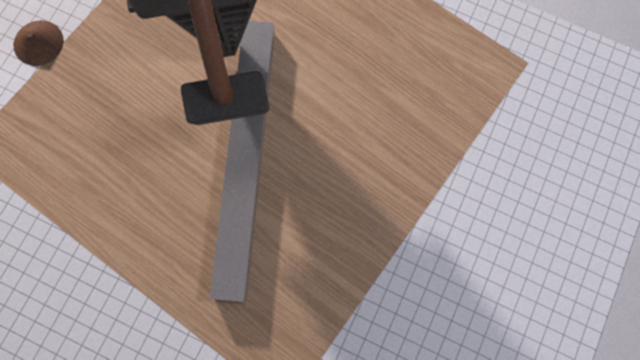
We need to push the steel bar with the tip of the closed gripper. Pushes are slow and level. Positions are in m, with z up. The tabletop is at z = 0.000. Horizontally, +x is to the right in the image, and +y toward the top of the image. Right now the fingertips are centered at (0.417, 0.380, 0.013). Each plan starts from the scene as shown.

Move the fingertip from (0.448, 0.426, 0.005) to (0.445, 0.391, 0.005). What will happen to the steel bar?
It slides along with almost no turn.

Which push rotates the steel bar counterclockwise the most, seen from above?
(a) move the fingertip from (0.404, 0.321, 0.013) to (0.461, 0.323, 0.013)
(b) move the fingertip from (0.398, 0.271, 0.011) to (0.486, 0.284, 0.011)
(b)

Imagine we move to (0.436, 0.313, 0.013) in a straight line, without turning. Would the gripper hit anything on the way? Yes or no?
Yes

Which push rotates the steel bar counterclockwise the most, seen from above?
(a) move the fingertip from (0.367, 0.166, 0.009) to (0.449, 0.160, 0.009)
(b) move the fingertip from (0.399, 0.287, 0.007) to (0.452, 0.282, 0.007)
(a)

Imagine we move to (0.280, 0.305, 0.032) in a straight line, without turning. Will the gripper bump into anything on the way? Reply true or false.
false

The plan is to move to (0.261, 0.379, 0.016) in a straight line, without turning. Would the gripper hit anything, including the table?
No
